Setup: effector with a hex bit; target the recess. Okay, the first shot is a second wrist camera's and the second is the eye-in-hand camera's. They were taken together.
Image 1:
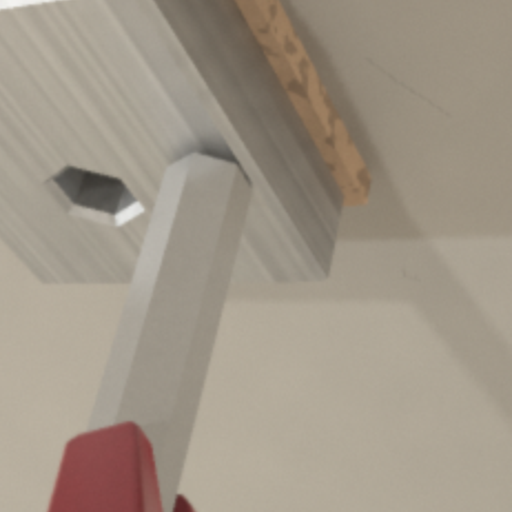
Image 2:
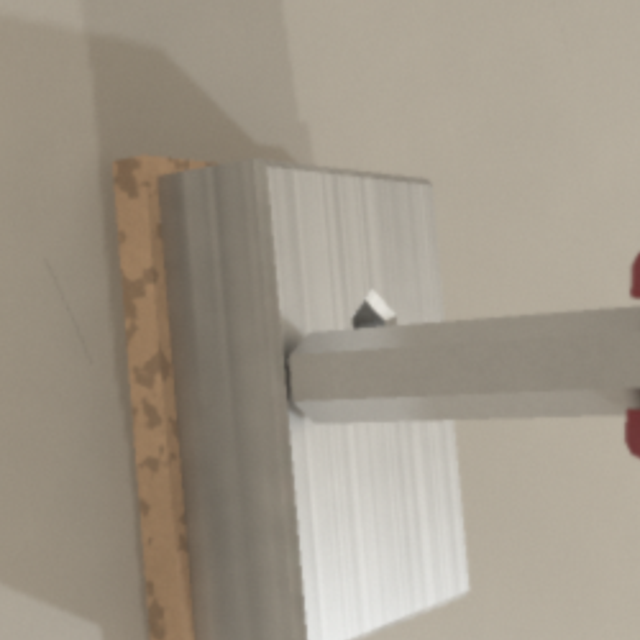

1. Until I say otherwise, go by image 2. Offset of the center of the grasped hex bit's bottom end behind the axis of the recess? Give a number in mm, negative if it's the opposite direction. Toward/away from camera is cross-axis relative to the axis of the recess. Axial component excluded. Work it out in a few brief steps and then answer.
Image 2: leading end at (306, 378), recess at (377, 343)
Image 1: leading end at (210, 175), recess at (92, 197)
Let g be the gap along the axis, d the offset away from image 2's camera, and s the offset downward in image 2
s ≈ 3.2 mm
In image 2 it looks -7.2 mm out along the axis: 0.9 g + 0.44 d - 0.01 s = -7.2
In image 1 it looks 11.0 mm across the axis (right is positive): -0.79 d - 0.61 s = 11.0
Solving: g = 0.1 mm, d = -16.4 mm
=> -16.4
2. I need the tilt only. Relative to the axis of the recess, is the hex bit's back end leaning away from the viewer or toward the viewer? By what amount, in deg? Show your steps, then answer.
If it were straight, the hex bit would be seen about 61° from end-on
It's seen about 61° from end-on
Its back end leans 61 - 61 = 0°
=> 0°
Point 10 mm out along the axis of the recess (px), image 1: (67, 271)
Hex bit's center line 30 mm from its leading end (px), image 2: (616, 361)
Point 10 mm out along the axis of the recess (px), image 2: (464, 337)
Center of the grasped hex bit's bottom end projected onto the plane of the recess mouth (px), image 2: (305, 378)
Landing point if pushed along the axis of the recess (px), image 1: (210, 173)
